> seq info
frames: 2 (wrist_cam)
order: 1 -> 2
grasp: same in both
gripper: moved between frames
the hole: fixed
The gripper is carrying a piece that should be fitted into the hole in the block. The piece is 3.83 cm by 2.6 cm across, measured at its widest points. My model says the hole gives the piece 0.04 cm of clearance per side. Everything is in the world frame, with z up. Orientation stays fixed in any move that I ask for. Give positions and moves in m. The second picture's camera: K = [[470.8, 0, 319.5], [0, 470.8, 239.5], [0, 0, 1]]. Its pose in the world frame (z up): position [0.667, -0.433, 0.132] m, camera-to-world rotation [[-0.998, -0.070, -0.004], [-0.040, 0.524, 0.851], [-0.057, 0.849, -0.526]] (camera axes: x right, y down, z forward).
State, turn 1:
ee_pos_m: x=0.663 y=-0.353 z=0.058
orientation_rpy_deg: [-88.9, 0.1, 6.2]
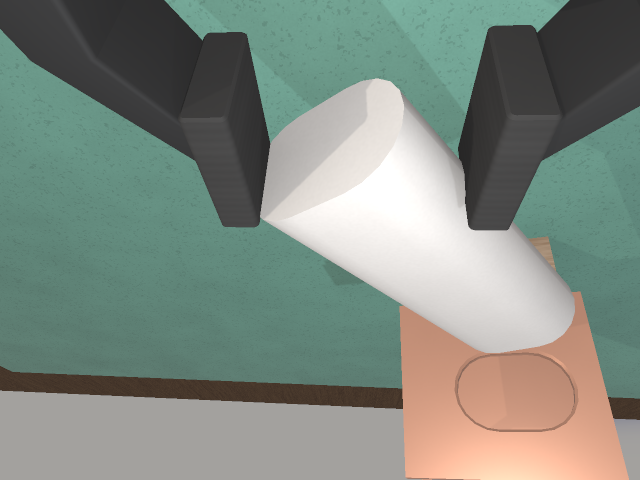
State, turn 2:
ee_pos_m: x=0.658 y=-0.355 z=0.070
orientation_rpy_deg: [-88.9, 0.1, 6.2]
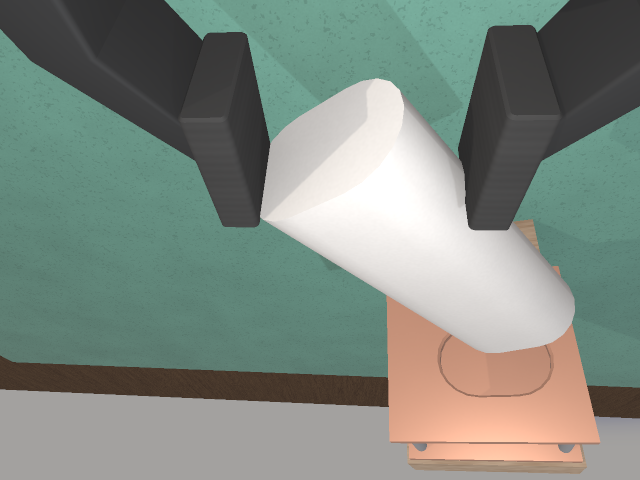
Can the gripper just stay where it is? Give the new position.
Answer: x=0.658 y=-0.355 z=0.070

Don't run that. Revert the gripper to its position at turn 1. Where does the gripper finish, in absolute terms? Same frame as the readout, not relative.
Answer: x=0.663 y=-0.353 z=0.058

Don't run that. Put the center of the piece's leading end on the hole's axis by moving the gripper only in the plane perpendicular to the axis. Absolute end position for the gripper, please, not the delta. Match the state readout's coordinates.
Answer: x=0.665 y=-0.352 z=0.077

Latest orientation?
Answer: [-88.9, 0.1, 6.2]
